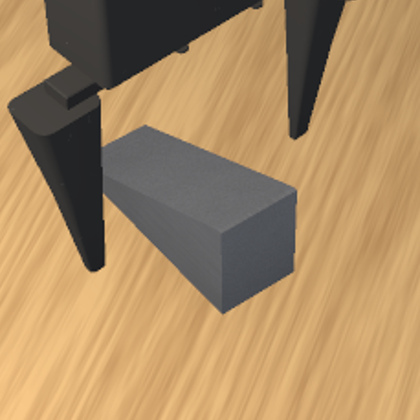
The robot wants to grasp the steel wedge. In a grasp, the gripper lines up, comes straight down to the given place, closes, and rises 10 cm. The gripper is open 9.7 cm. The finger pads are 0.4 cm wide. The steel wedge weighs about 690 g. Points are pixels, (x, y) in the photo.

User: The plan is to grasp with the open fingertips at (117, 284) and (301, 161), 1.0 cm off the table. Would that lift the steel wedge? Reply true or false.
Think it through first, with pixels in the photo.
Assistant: Way in: clear.
The fingers overlap it by 2.4 cm from their tips.
Width at the pads: 3.5 cm
Once gripped, the pads press on it head-on.
Weight: about 690 g
Center of mass: (202, 211), 0.2 cm horizontally from the middle of where it's gripped
The pads can hold that.
Answer: true
